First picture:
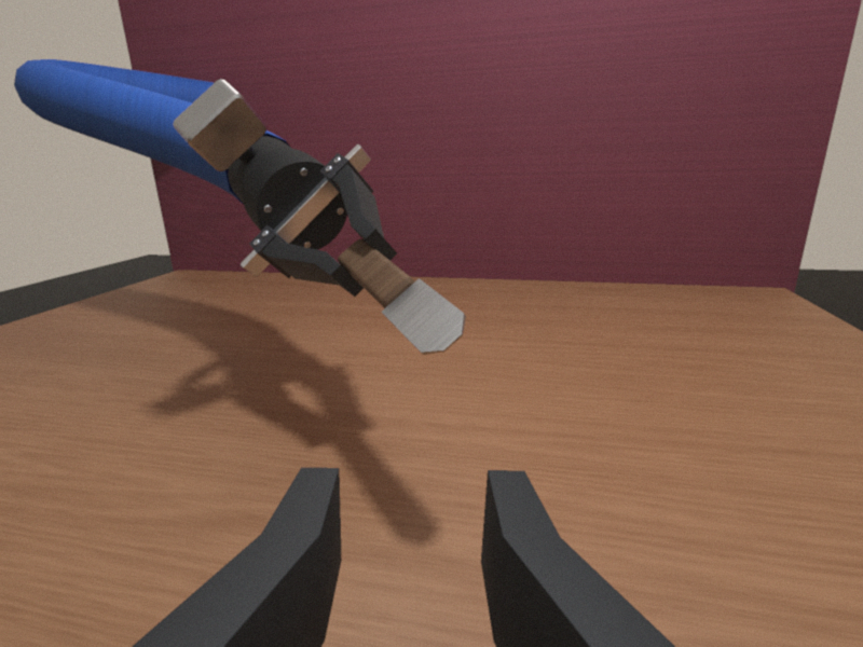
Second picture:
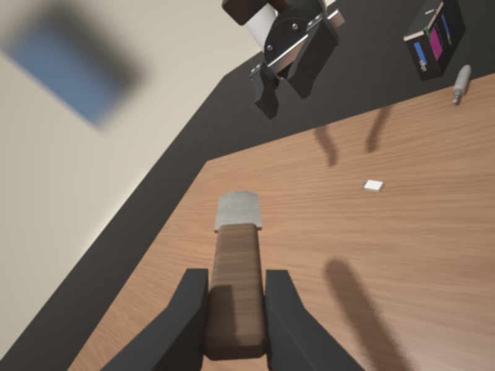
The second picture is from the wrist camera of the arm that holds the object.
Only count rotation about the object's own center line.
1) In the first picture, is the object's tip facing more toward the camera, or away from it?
toward
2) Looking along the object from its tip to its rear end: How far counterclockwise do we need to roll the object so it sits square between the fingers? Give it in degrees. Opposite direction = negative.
6
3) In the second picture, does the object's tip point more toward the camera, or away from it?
away
